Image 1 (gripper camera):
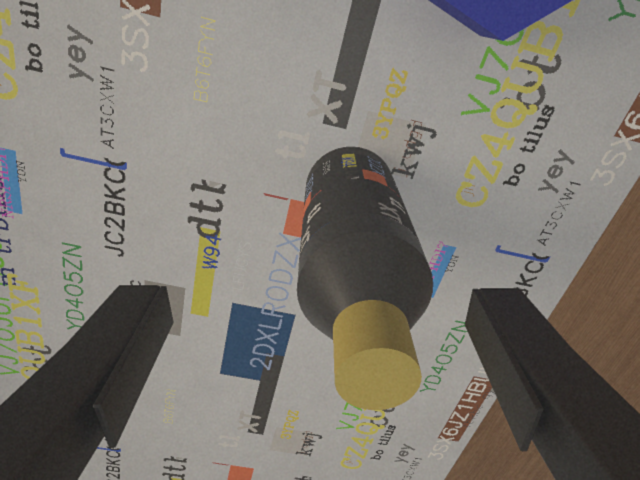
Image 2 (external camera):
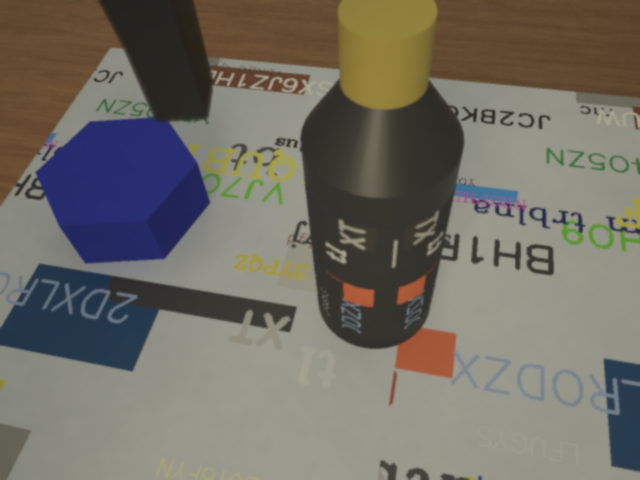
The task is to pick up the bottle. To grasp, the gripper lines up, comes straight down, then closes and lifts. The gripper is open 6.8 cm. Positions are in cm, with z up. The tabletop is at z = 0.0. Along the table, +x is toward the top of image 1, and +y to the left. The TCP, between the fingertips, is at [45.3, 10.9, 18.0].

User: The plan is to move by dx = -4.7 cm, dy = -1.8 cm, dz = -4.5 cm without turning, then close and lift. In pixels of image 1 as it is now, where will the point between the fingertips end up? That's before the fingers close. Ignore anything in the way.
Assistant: [367, 330]

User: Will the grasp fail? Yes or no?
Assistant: No

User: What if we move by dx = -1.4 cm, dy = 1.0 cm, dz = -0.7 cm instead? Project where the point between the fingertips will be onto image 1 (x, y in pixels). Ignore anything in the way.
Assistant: [282, 333]

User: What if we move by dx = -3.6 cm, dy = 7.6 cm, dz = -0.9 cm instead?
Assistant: [57, 384]
